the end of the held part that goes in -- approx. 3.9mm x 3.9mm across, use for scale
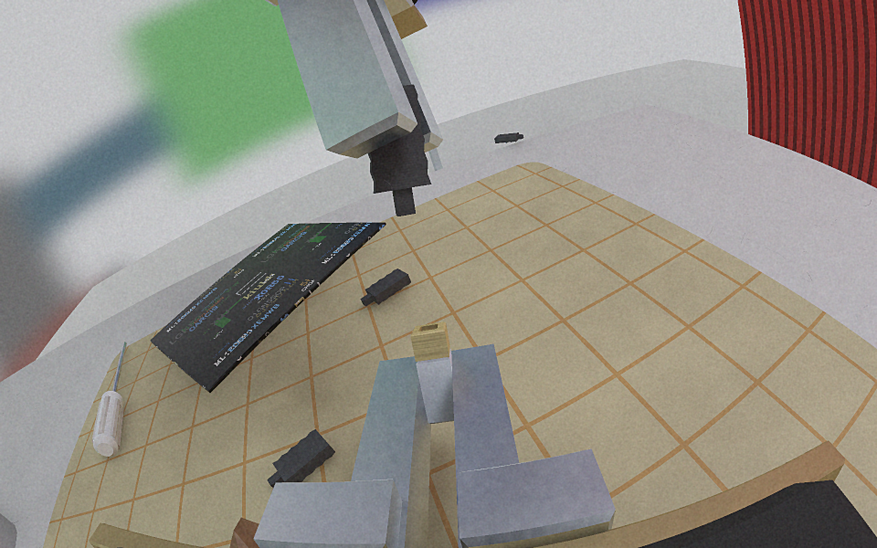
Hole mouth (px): (428, 327)
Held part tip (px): (405, 214)
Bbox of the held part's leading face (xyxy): [396, 212, 416, 216]
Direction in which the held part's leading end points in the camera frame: [0.15, 0.96, 0.22]
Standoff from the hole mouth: 27.1 mm
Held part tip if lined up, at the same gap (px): (408, 215)
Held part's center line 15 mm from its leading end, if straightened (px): (394, 148)
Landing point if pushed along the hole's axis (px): (427, 333)
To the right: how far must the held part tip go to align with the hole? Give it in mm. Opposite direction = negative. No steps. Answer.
0.4
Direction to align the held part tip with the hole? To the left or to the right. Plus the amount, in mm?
Right, 0.4 mm
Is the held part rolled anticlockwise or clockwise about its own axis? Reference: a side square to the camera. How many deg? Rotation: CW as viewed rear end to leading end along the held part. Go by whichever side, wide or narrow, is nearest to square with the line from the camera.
Anticlockwise, 8 degrees
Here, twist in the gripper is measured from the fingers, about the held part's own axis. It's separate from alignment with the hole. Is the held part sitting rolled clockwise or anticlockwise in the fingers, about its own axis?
Anticlockwise
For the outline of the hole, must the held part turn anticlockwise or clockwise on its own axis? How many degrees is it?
Clockwise, 16 degrees
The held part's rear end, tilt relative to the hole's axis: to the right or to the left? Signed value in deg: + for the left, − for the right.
-1
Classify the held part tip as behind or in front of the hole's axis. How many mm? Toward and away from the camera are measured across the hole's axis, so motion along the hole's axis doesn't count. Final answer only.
In front, 5.4 mm
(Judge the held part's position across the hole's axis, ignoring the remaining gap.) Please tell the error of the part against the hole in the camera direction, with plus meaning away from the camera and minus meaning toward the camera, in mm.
-5.4 mm
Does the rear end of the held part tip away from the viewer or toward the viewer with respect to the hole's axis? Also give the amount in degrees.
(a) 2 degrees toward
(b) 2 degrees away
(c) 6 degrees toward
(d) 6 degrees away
c
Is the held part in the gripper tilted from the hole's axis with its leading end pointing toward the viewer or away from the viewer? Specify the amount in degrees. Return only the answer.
Away, 6 degrees
